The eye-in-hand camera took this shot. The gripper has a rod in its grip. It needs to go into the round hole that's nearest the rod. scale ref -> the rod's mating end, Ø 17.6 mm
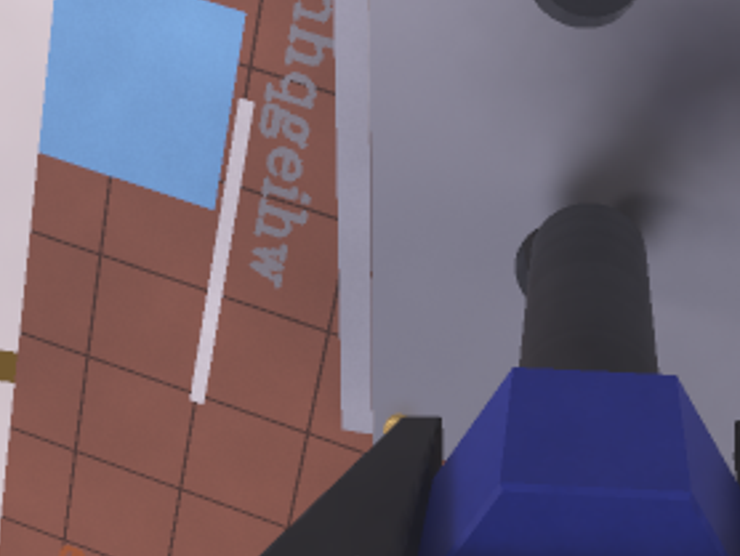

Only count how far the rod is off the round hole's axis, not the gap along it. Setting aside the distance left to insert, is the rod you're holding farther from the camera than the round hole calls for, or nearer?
Nearer

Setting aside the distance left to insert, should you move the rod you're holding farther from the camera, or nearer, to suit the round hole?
Farther

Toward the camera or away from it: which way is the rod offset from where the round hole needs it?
Toward

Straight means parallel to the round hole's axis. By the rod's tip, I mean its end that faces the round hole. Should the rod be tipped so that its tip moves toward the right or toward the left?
Its tip should move toward the right.

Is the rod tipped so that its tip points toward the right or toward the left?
Its tip points toward the left.

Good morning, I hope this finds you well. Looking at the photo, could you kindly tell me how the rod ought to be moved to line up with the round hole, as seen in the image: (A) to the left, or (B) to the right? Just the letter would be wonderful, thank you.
A

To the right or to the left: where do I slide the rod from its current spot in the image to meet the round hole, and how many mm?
To the left, 1.6 mm

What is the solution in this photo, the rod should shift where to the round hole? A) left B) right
A
